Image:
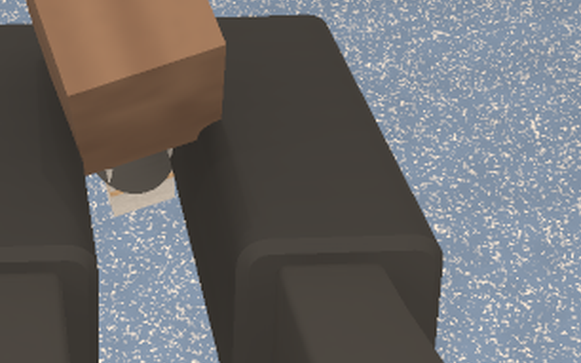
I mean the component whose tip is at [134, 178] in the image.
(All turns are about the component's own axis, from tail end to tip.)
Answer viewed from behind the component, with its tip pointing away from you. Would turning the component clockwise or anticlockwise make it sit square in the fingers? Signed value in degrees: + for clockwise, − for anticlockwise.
15.0
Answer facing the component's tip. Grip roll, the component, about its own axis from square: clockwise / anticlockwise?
clockwise
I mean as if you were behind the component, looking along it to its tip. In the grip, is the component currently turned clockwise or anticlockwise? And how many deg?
anticlockwise, 15.0°
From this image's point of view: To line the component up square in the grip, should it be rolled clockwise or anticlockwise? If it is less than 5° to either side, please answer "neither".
clockwise
